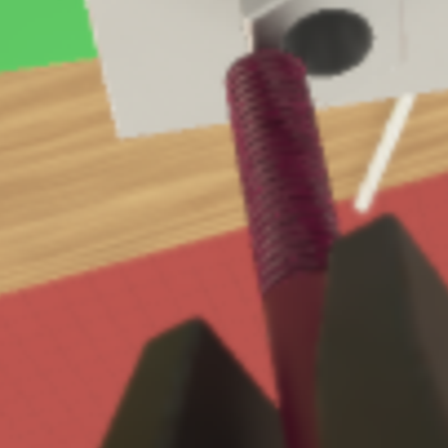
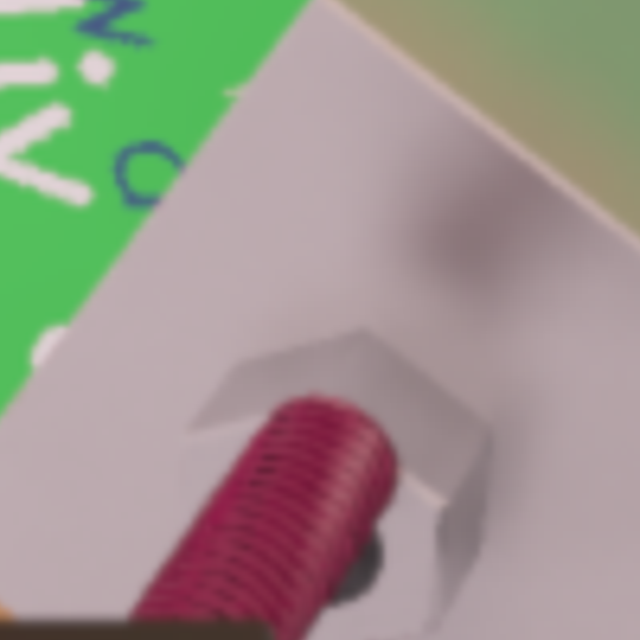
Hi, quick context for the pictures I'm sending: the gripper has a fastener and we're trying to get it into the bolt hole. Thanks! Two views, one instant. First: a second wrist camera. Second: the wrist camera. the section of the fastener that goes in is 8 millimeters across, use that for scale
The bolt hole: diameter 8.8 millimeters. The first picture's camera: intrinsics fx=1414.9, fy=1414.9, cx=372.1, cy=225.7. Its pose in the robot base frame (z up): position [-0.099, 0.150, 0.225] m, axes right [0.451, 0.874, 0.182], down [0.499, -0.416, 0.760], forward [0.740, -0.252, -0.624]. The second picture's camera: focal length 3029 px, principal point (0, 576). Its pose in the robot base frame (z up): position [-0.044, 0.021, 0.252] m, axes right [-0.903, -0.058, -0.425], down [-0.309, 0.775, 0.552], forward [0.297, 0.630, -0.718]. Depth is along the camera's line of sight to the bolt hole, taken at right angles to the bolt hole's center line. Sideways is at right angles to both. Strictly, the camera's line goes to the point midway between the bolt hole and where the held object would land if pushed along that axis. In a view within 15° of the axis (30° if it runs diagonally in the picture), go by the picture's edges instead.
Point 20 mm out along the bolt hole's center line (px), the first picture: (366, 202)
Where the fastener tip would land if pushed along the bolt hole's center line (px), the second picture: (338, 445)
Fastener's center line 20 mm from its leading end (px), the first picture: (296, 239)
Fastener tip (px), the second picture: (330, 456)
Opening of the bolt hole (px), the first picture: (328, 43)
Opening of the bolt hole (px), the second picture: (305, 539)
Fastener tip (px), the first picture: (264, 77)
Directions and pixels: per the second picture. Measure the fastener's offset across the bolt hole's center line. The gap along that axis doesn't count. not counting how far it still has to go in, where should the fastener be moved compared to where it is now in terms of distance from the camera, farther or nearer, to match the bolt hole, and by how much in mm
farther, 6.6 mm
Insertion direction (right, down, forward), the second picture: [0.42, -0.55, 0.72]
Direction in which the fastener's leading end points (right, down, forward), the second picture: [0.42, -0.55, 0.72]
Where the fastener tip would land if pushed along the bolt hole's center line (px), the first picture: (263, 68)
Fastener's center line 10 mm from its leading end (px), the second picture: (260, 562)
